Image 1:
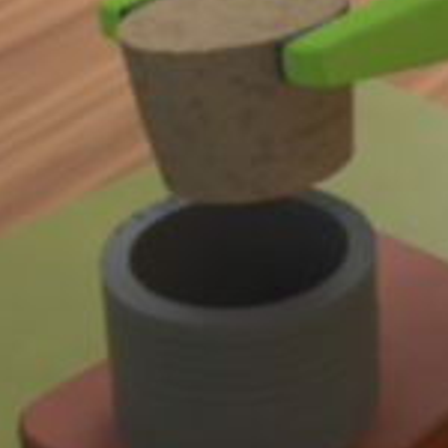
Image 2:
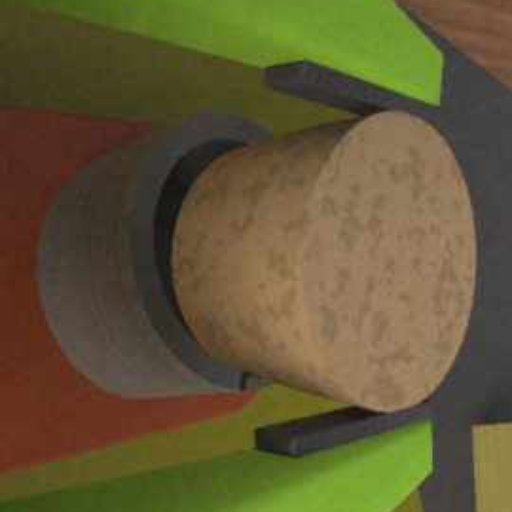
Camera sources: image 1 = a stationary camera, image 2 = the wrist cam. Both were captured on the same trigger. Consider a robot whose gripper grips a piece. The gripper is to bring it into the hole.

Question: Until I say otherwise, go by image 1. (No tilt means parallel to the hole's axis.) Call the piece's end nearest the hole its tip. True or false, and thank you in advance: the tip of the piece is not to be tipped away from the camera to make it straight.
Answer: False
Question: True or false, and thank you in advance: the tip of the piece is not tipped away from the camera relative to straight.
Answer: True
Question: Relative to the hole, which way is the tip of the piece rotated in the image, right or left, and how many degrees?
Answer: Right, 6 degrees
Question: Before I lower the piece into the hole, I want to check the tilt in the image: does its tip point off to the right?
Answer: Yes
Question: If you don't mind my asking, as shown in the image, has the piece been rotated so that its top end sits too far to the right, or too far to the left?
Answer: Its top end sits 6° too far to the left.
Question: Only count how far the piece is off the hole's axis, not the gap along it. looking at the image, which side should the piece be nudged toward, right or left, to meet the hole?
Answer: left
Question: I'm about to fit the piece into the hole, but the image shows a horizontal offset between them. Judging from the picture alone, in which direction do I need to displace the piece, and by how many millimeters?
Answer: Left, 4 mm.
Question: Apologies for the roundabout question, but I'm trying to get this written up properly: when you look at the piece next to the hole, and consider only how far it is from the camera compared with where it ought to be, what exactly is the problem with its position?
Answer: It's too far from the camera
